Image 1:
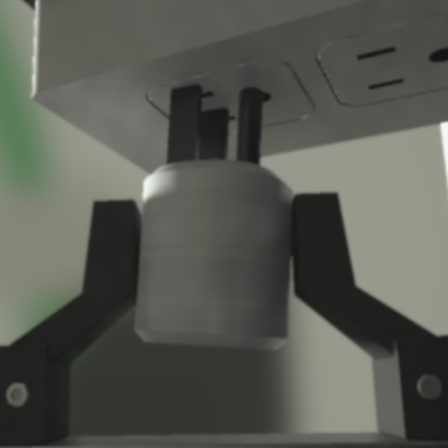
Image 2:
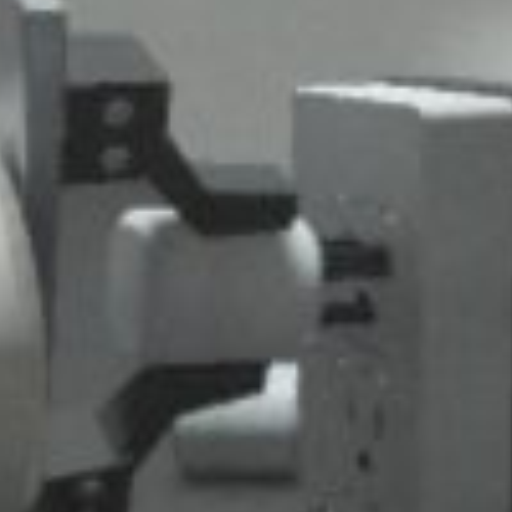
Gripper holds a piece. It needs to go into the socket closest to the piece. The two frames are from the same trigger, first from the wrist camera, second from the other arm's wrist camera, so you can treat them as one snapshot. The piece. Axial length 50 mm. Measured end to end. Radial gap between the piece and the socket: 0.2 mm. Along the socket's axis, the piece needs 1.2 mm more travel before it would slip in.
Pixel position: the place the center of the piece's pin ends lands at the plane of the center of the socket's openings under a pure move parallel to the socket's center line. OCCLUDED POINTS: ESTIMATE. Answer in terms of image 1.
(223, 89)
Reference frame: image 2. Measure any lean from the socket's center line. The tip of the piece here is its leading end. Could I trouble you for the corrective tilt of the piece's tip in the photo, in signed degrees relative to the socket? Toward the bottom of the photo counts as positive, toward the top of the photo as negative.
-6°
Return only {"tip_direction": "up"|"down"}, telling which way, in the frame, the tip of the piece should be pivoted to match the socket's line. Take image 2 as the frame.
{"tip_direction": "up"}
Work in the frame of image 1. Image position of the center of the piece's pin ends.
(224, 95)
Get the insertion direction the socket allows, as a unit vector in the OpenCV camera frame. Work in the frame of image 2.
[0.84, -0.13, 0.53]
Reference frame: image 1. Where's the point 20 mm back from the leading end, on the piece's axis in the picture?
(219, 192)
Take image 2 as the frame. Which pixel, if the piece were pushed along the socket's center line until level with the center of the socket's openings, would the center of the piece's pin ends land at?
(379, 283)
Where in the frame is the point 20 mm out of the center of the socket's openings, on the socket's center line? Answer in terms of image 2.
(273, 285)
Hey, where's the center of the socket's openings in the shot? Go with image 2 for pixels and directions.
(362, 274)
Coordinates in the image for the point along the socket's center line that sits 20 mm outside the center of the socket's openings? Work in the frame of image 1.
(236, 194)
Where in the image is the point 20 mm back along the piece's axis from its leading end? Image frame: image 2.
(281, 285)
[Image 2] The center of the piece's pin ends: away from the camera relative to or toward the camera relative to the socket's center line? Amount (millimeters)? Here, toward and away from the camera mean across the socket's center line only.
toward, 6.3 mm
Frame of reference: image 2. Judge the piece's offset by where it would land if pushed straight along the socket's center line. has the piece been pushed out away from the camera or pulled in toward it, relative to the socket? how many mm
pulled in toward the camera, 6.3 mm
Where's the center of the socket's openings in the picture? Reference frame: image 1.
(232, 103)
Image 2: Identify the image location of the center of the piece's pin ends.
(373, 284)
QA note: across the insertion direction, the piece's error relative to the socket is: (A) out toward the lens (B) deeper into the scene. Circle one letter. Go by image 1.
A
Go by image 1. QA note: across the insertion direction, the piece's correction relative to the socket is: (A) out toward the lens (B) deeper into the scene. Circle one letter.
B
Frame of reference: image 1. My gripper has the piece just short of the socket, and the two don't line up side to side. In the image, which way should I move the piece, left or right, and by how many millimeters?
Right, 1.7 mm
